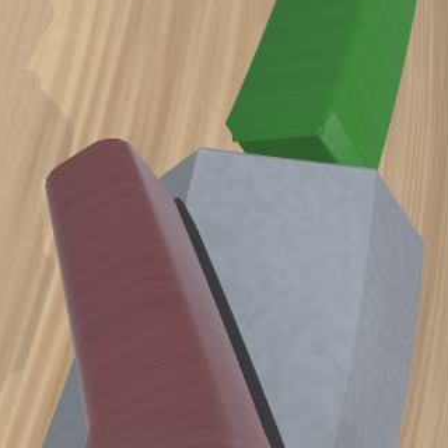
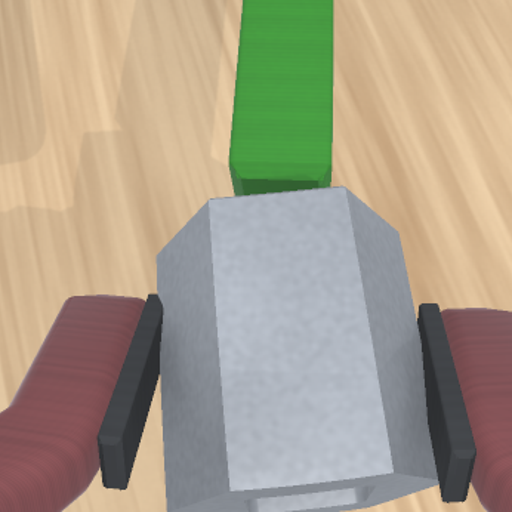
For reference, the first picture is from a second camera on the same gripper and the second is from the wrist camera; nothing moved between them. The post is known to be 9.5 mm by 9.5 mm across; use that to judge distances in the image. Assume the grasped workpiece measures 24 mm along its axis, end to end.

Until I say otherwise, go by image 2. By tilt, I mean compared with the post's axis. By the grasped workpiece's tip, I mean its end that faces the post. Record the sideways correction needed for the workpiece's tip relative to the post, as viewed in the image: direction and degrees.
Right, 9°
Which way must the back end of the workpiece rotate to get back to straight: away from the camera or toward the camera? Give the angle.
Away from the camera, 7°
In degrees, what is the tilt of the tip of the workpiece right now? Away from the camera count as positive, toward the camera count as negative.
+7°
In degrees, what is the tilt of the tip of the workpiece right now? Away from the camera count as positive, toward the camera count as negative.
+7°
